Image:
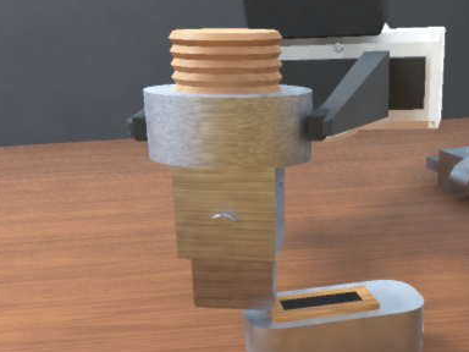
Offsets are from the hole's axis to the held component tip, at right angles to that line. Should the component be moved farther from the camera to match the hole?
Yes
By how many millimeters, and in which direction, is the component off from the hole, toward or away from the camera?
3.4 mm toward the camera
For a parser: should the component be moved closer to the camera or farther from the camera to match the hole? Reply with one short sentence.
It should be moved farther from the camera.
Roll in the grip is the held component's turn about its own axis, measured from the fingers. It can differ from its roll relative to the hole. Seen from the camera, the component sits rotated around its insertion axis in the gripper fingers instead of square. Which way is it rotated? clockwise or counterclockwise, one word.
counterclockwise
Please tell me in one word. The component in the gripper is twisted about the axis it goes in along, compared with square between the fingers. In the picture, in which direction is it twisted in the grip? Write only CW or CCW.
CCW
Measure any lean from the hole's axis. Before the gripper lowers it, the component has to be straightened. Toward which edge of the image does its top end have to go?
Left
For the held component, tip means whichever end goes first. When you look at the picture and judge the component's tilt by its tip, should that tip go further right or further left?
The tip should go further right.
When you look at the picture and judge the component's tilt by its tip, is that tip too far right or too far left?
The tip is too far left.
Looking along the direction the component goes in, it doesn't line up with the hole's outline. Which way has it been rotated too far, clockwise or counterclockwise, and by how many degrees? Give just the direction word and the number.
clockwise 18.5
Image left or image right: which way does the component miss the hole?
Image left
